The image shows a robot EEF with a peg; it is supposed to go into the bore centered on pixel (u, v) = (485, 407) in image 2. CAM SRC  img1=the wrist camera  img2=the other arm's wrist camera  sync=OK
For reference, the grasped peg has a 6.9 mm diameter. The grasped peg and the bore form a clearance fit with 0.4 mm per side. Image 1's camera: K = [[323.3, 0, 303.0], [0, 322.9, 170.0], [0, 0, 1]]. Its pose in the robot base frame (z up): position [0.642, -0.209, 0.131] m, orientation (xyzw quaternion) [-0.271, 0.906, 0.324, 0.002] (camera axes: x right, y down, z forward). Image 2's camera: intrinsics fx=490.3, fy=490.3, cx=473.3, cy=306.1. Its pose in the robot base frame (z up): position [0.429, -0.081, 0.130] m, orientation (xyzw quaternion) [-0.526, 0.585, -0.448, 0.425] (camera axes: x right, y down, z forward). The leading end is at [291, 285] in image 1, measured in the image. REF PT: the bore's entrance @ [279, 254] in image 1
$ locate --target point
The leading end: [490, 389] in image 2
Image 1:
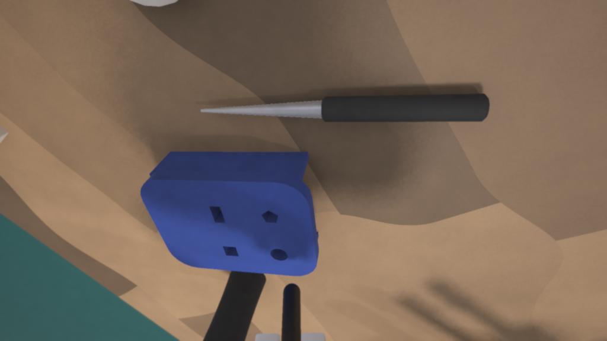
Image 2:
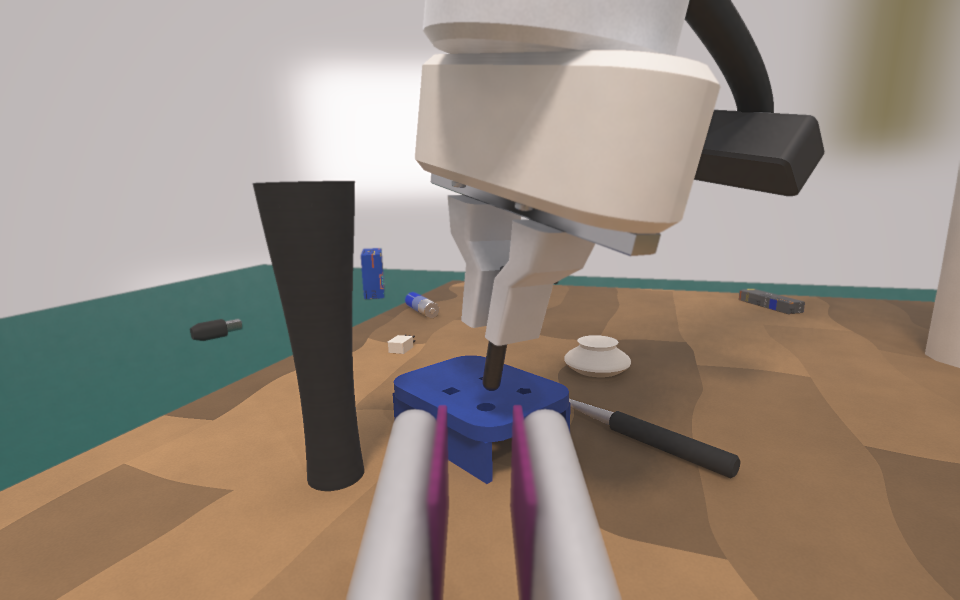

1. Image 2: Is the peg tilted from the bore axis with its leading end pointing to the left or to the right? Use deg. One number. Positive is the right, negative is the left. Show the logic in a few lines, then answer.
Leading end at [490, 389]
10 mm back along its center line: [494, 366]
If it were straight, that would be at [489, 364]
The difference has a component of 4.3 px to the right
At about 2.69 px/mm, that's 4.3 / 2.69 = 1.6 mm
Its back end leans asin(1.6 / 10) = 9° that way, so its leading end points to the left
Answer: -9
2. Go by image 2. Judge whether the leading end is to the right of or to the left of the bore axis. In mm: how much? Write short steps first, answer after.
Leading end at [490, 389], bore at [485, 407]
Gap along the axis ≈ 11.2 mm
Pushed straight in, it lands at [490, 416]
Its miss has a component of 4.5 px to the right
Scale that way ≈ 2.55 px/mm
Offset = 4.5 / 2.55 = 1.8 mm
Answer: 1.8 mm right
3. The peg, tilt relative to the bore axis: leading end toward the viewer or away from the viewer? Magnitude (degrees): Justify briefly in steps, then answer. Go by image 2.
If it were straight, the peg would be seen about 67° from end-on
It's seen about 60° from end-on
Its back end leans 67 - 60 = 7° toward the viewer, so its leading end points away from the viewer
Answer: 7 degrees away
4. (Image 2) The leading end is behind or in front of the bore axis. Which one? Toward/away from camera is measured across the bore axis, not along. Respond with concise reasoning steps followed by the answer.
Image 2: leading end at [490, 389], bore at [485, 407]
Image 1: leading end at [291, 285], bore at [279, 254]
Let g be the gap along the axis, d the offset away from image 2's camera, and s the offset to the right in image 2
s ≈ 1.8 mm
In image 2 it looks 6.4 mm out along the axis: 0.9 g + 0.43 d = 6.4
In image 1 it looks 8.6 mm across the axis (right is positive): -0.92 d + 0.38 s = 8.6
Solving: g = 11.2 mm, d = -8.6 mm
Answer: in front
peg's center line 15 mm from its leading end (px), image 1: [291, 319]
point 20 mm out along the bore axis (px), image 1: [266, 296]
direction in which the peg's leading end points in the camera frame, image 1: [-0.02, -0.55, 0.83]
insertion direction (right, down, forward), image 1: [0.18, -0.59, 0.79]
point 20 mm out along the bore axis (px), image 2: [484, 359]
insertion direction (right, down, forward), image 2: [0.03, 0.97, 0.24]
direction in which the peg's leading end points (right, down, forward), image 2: [-0.13, 0.92, 0.36]
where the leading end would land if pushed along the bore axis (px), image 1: [297, 262]
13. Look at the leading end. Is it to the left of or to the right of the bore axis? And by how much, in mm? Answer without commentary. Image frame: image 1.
8.5 mm right
